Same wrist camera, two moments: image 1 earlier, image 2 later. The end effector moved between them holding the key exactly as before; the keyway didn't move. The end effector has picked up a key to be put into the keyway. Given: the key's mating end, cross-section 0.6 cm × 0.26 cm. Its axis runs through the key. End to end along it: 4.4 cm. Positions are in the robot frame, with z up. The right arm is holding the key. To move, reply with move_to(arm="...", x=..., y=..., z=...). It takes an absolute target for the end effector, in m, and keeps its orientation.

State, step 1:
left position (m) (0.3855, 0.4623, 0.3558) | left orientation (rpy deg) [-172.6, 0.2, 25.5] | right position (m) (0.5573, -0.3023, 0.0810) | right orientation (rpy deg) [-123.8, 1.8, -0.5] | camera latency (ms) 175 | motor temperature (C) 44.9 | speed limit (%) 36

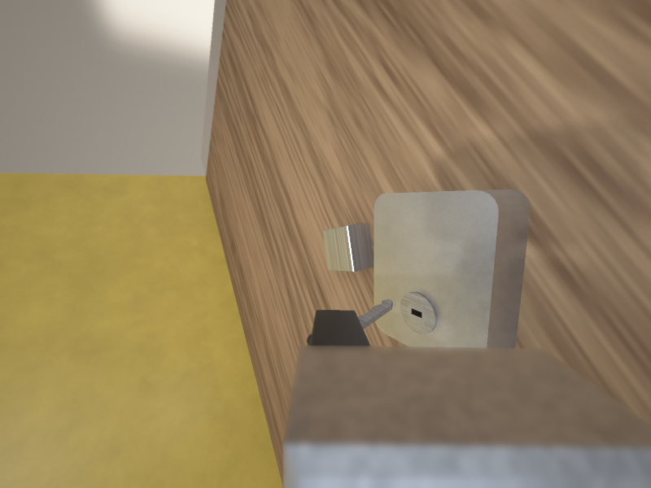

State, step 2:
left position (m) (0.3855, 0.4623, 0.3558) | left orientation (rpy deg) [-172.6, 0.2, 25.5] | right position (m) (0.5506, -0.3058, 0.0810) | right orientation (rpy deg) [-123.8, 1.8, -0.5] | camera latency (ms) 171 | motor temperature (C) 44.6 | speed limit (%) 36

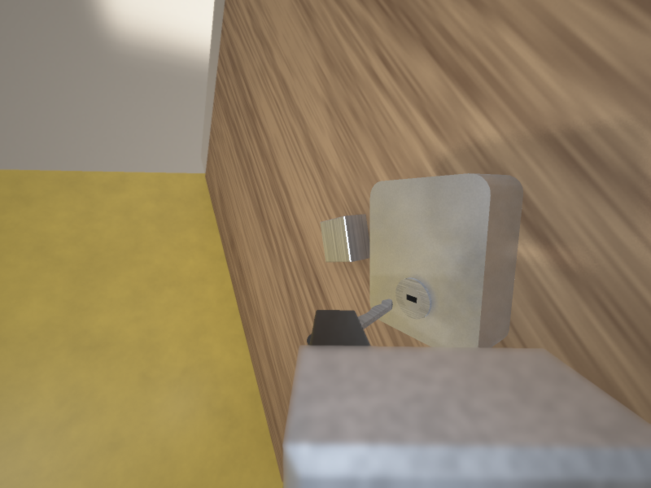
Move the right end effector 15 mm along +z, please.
move_to(arm="right", x=0.5506, y=-0.3058, z=0.0960)
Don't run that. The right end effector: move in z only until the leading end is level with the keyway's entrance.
move_to(arm="right", x=0.5506, y=-0.3058, z=0.0634)
